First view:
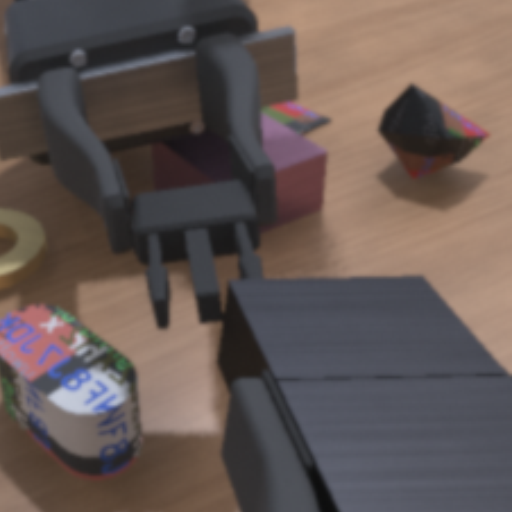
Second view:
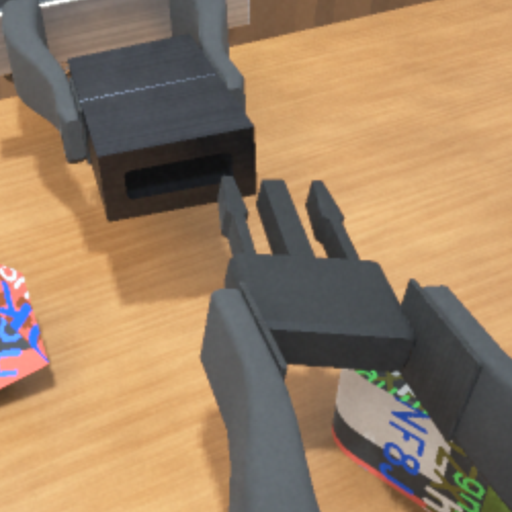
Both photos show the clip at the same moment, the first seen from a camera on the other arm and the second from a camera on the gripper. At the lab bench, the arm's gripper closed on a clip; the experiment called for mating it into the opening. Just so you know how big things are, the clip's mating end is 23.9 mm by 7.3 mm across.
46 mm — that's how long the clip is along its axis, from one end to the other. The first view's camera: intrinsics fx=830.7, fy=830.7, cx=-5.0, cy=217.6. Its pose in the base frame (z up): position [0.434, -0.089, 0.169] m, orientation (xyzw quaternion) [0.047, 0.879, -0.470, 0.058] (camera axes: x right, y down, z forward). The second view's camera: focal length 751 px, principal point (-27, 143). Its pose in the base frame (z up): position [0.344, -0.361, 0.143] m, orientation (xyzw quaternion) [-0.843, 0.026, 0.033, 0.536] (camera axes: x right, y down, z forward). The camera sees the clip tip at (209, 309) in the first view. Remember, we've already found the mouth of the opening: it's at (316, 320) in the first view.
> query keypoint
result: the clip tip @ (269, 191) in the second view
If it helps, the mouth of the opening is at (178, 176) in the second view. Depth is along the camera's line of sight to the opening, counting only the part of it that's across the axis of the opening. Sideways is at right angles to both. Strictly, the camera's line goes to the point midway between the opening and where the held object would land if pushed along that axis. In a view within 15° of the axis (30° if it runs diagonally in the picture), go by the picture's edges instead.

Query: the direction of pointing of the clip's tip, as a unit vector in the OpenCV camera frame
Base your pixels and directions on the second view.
[0.11, -0.53, 0.84]
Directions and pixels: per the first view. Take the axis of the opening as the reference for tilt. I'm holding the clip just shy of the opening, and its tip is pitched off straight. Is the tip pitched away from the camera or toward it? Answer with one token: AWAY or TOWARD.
TOWARD
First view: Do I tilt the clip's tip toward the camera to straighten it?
No.
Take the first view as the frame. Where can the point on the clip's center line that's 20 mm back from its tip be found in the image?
(200, 258)
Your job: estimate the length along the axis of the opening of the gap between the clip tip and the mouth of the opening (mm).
8.2
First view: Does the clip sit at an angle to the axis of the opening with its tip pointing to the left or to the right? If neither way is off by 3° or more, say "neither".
left
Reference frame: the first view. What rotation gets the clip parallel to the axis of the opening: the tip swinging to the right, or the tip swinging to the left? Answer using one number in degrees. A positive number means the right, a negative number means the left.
+6
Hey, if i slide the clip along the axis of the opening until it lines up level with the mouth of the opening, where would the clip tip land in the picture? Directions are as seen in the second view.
(256, 171)
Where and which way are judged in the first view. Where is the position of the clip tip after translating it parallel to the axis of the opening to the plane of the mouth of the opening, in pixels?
(220, 334)
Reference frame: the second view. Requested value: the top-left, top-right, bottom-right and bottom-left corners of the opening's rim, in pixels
(123, 171), (231, 151), (233, 180), (127, 200)
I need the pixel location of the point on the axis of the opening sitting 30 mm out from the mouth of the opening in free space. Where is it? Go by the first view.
(268, 240)
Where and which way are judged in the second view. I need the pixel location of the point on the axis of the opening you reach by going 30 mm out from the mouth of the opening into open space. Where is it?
(216, 258)
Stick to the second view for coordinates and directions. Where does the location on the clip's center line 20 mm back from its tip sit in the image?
(290, 250)
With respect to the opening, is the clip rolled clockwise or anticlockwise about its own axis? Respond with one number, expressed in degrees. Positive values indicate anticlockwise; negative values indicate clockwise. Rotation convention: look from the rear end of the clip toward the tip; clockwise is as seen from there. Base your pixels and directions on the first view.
-12
